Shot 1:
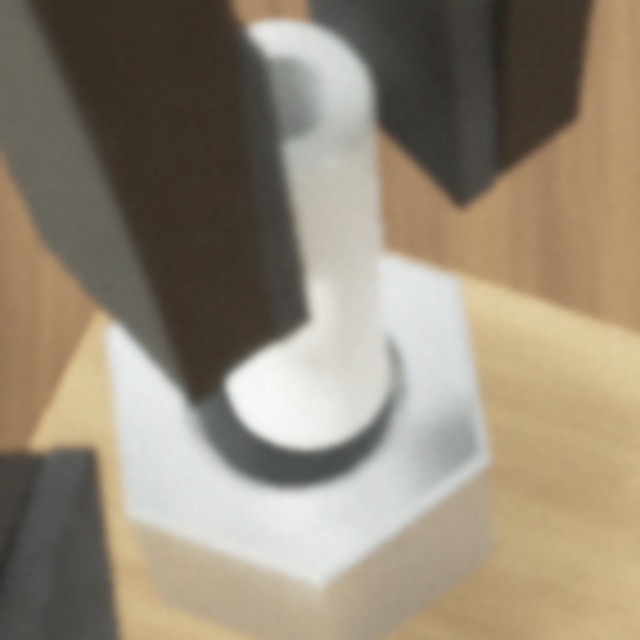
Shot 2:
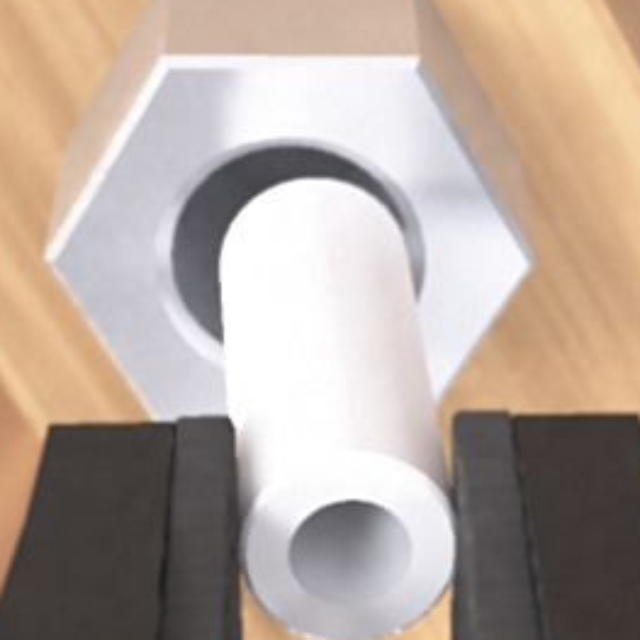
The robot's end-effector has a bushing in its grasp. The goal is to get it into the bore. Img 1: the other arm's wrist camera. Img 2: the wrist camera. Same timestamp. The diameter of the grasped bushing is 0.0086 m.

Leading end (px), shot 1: (309, 375)
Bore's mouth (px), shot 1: (294, 390)
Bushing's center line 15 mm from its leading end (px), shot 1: (293, 232)
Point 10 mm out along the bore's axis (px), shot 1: (276, 304)
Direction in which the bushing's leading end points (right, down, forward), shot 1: [-0.04, 0.40, 0.92]
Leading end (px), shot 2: (314, 265)
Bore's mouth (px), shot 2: (290, 263)
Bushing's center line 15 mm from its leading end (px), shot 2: (333, 414)
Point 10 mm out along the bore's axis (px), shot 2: (290, 359)
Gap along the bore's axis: 0.3 mm
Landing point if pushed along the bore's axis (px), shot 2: (314, 262)
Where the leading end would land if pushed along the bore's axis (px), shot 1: (310, 378)

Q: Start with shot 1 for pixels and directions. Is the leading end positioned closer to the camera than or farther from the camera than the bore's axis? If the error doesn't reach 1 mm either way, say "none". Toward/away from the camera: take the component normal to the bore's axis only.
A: none

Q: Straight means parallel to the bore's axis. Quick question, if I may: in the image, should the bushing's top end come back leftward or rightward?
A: It should come back 2° leftward.

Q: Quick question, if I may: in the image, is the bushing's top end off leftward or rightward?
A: It is off 2° rightward.

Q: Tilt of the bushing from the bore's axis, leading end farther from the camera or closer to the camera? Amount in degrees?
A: 1 degree closer

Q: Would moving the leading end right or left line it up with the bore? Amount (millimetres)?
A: 1.0 mm left

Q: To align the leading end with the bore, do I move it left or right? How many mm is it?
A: 1.0 mm left

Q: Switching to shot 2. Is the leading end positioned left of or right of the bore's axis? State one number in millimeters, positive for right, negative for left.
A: +1.1
